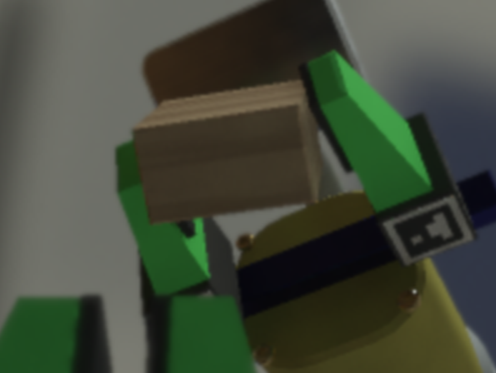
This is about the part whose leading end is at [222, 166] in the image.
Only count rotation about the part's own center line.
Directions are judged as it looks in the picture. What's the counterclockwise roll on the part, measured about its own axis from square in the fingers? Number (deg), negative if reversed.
-15
